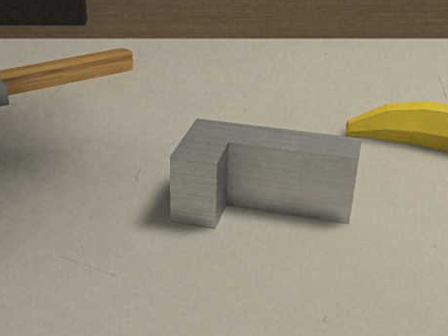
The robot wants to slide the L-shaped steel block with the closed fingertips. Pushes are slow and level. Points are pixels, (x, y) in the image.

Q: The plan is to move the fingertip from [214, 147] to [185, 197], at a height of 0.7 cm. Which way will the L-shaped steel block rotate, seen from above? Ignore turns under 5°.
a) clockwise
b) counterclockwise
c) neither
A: b

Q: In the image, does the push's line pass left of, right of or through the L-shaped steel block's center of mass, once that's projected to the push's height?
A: Left of it

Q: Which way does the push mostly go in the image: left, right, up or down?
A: down
